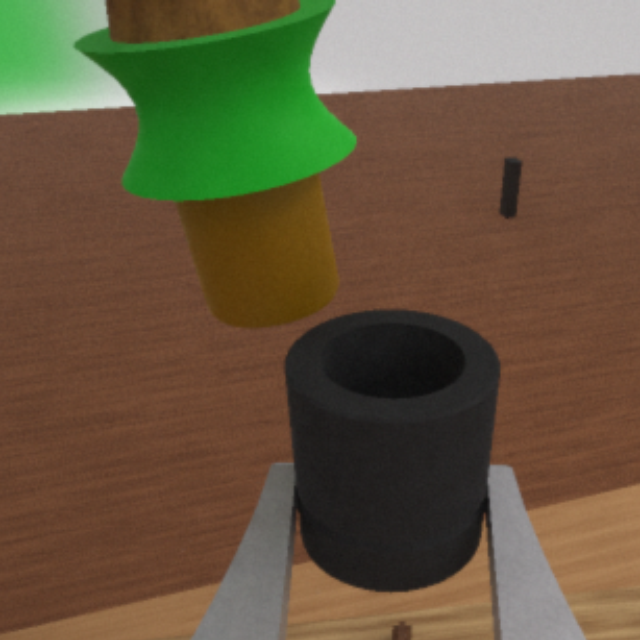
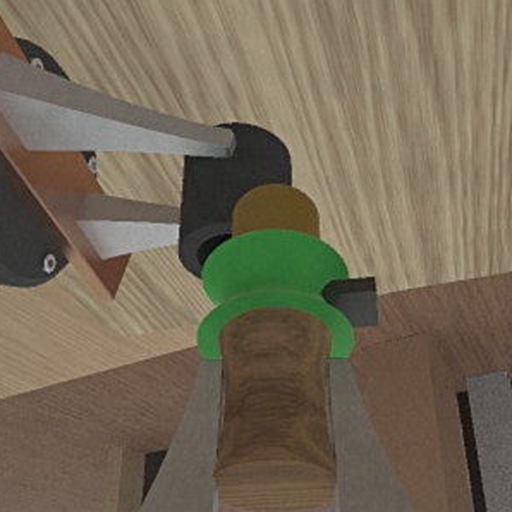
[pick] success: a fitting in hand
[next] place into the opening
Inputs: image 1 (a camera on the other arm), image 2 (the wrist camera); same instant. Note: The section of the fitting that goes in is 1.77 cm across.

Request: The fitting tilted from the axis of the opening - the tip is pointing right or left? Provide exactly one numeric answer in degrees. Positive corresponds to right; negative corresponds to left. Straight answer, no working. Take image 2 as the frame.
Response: 1
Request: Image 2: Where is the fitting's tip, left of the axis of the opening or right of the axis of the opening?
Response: right
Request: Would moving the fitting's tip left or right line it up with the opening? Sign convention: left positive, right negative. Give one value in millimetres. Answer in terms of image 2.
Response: 8.6
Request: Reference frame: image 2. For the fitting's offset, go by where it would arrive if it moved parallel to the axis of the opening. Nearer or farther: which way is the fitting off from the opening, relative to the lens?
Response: Nearer
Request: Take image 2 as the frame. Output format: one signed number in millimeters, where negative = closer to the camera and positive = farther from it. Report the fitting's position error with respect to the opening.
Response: -17.7
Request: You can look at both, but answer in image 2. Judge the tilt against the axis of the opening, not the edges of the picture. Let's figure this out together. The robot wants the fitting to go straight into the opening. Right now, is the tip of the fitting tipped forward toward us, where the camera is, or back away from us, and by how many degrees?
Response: Back away from us, 8 degrees.
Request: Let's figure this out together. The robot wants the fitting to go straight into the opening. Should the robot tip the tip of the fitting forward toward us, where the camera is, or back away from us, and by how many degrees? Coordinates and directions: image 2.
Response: Forward toward us, 8 degrees.
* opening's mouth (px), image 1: [393, 358]
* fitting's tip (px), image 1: [274, 297]
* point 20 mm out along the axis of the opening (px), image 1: [394, 194]
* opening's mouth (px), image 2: [236, 257]
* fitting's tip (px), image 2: [276, 216]
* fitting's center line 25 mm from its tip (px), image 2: [275, 312]
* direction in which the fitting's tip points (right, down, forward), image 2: [-0.01, -0.83, 0.55]
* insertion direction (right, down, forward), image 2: [-0.02, -0.90, 0.43]
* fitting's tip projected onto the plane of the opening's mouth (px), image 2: [275, 208]
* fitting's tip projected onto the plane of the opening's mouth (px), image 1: [276, 311]
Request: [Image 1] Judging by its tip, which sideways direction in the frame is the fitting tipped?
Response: Right
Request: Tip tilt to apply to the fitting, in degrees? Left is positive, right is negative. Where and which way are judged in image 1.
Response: +8°
